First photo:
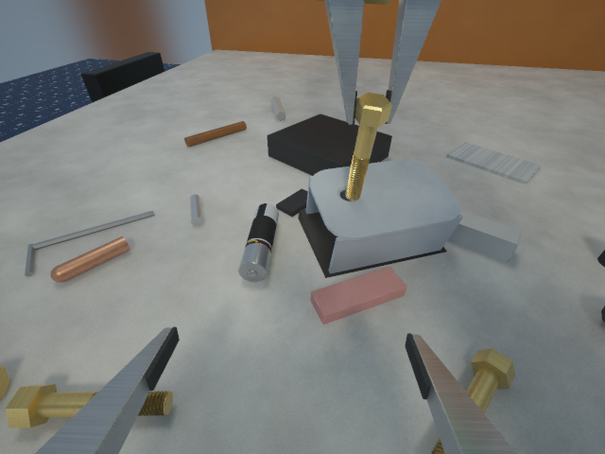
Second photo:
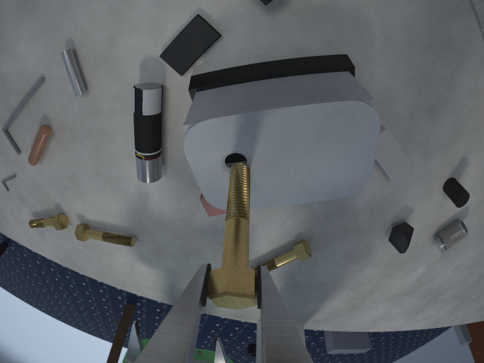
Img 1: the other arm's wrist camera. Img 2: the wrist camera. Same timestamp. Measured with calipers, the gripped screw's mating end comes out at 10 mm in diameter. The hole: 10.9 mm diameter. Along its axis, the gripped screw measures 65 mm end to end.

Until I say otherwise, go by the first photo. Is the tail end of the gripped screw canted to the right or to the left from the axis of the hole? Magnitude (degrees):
left, 1°
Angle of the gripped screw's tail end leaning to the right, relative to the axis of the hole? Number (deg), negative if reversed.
-1
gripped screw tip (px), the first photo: [352, 195]
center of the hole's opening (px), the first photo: [348, 193]
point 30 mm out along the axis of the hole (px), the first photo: [357, 156]
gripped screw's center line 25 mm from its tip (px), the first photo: [359, 165]
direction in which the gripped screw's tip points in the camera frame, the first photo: [-0.04, 0.65, 0.76]
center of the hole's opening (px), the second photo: [235, 163]
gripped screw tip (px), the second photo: [240, 169]
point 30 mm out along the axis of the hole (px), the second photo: [233, 212]
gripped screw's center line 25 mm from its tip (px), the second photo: [238, 209]
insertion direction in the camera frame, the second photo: [0.01, -0.71, 0.70]
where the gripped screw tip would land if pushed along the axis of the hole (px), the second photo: [240, 168]
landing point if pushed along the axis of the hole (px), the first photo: [352, 196]
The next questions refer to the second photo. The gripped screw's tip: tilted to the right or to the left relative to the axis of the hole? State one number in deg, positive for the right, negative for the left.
1
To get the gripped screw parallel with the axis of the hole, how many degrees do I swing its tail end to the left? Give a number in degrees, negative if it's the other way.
-1
